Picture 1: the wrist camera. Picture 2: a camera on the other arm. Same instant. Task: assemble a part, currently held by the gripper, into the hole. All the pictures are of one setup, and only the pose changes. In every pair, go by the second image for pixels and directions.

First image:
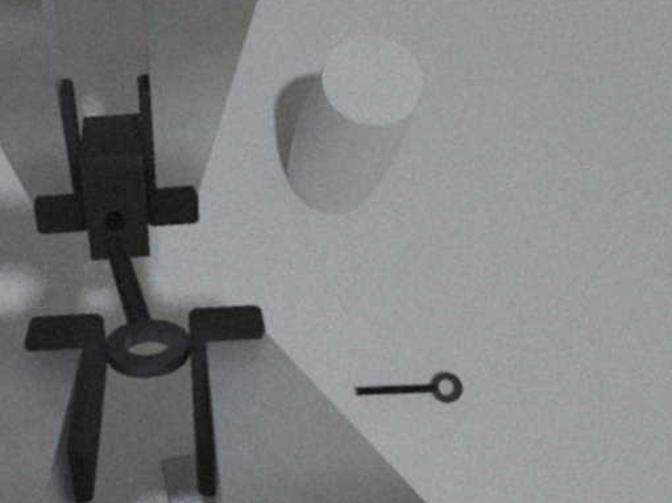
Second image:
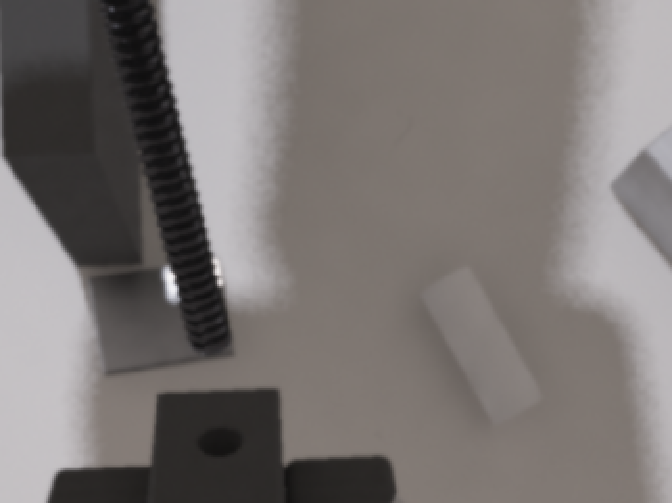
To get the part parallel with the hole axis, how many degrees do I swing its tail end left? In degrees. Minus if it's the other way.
-8

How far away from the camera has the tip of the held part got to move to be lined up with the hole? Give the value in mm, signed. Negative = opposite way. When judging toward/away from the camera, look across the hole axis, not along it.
2

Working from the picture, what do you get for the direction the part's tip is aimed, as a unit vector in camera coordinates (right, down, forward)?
[0.16, 0.74, 0.66]

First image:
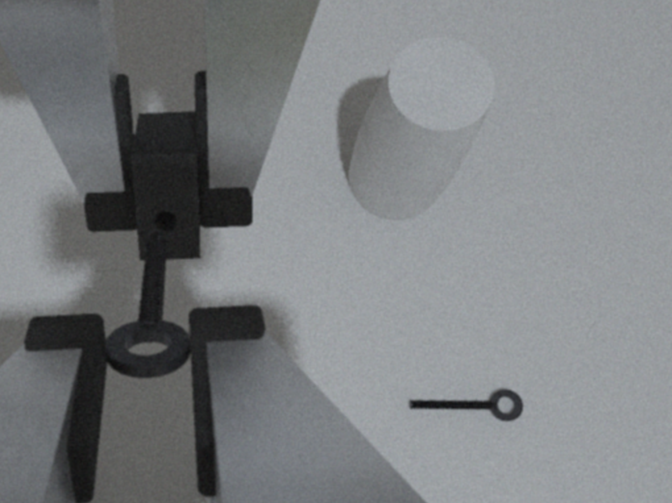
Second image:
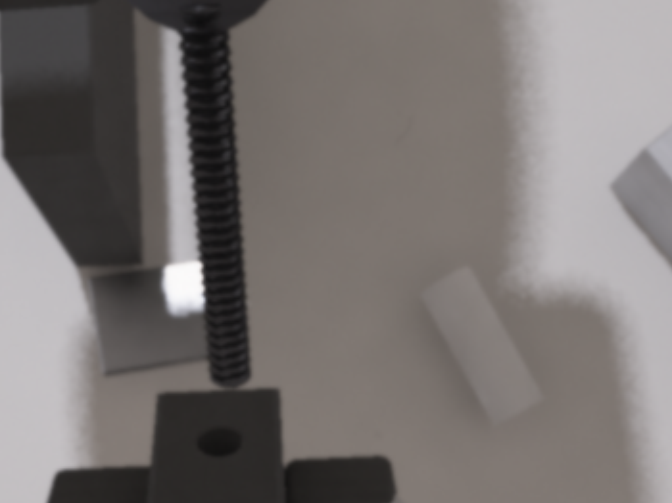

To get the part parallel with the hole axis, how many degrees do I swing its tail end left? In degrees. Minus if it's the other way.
0

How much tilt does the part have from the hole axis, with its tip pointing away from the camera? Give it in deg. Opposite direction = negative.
0

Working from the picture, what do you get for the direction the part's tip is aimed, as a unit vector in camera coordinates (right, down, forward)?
[0.03, 0.75, 0.66]

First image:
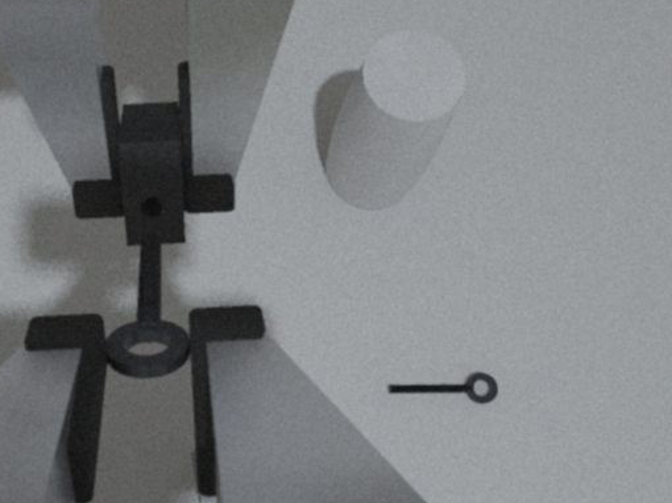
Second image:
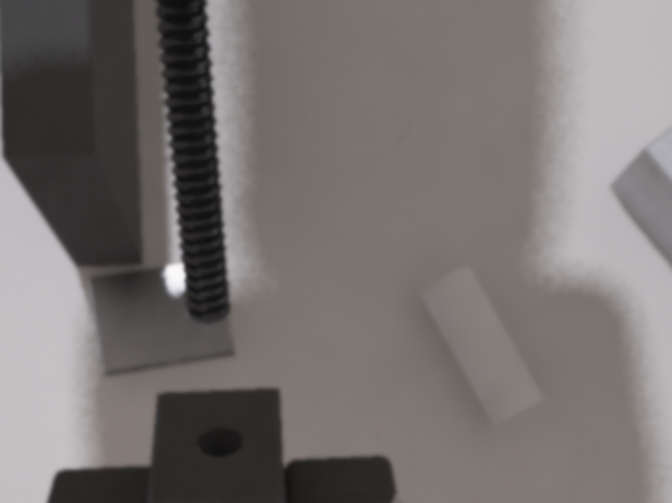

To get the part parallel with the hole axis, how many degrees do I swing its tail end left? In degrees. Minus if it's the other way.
0

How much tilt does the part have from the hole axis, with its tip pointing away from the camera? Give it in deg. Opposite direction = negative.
0

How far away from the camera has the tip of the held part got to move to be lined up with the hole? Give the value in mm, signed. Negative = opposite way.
0

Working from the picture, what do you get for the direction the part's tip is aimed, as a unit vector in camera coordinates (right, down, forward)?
[0.03, 0.75, 0.66]

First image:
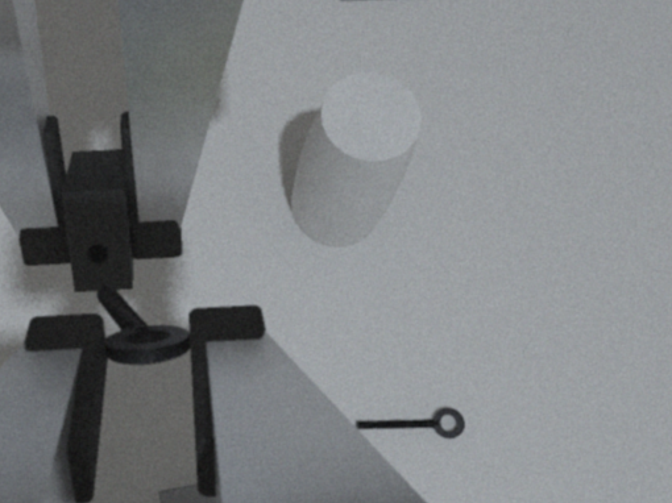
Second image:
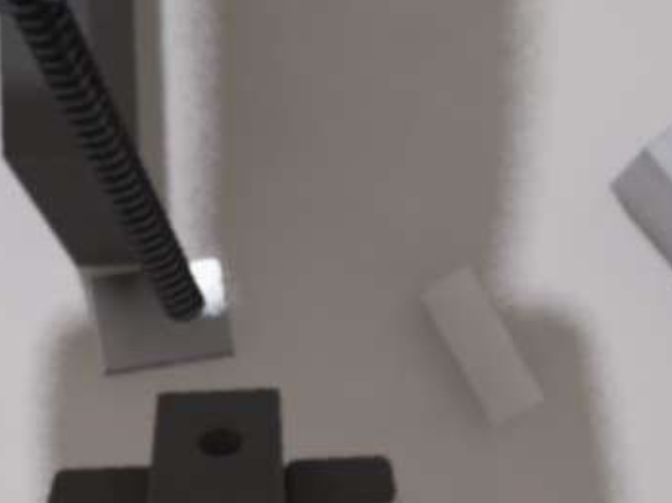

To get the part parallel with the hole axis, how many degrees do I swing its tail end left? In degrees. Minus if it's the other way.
-14

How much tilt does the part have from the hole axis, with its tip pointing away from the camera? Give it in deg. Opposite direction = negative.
14

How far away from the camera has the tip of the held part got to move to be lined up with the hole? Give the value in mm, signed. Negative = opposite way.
-2

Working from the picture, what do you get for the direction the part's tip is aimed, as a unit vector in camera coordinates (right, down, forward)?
[0.24, 0.53, 0.81]
